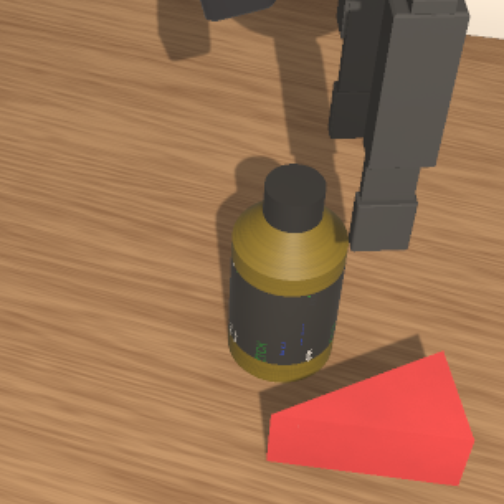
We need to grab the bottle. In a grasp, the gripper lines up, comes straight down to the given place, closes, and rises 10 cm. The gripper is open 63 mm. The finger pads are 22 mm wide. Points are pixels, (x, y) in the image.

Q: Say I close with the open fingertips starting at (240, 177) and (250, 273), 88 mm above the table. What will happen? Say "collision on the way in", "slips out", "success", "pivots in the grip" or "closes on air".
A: slips out
